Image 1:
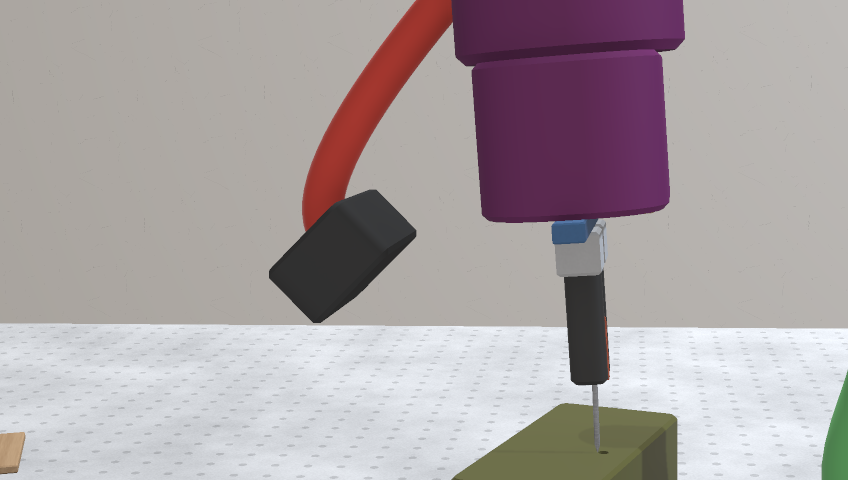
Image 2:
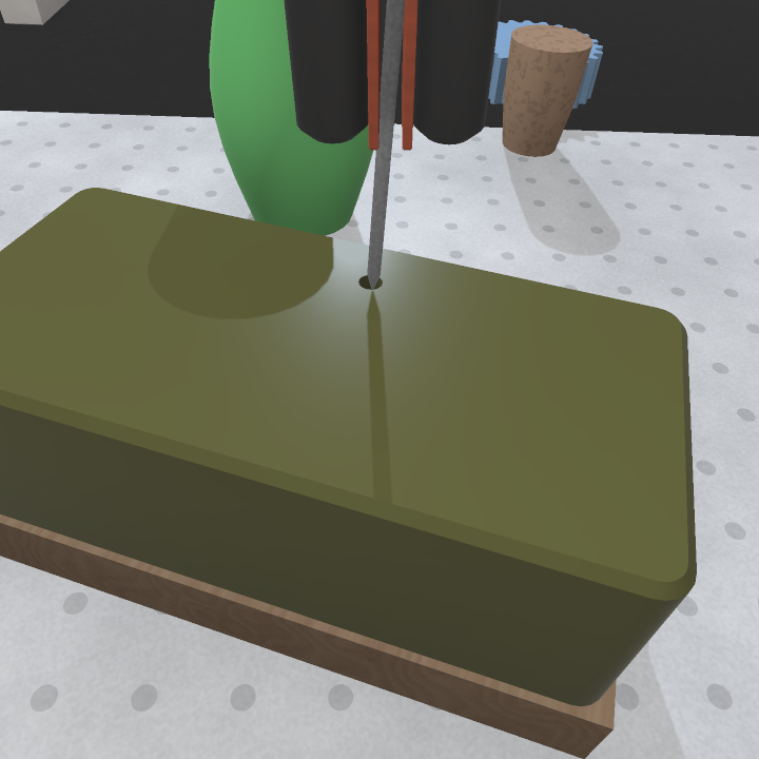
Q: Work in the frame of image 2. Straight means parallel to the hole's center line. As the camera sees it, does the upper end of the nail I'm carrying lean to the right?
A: Yes
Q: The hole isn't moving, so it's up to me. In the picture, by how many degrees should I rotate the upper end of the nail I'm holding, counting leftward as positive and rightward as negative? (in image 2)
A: 1.7°
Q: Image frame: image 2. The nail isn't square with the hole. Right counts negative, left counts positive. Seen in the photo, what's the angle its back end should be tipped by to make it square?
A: 1.7°
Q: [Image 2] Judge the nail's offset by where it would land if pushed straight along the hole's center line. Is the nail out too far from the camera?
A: No
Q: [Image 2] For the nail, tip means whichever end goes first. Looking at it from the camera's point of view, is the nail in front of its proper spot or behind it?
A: front
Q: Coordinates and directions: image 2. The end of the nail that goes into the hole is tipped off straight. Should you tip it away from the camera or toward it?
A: toward
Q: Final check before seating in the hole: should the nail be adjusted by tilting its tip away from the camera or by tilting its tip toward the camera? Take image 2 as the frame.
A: It should be adjusted by tilting its tip 1.9° toward the camera.
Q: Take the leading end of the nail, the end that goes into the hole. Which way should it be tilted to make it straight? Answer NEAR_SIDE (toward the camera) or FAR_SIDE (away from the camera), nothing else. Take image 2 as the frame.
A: NEAR_SIDE
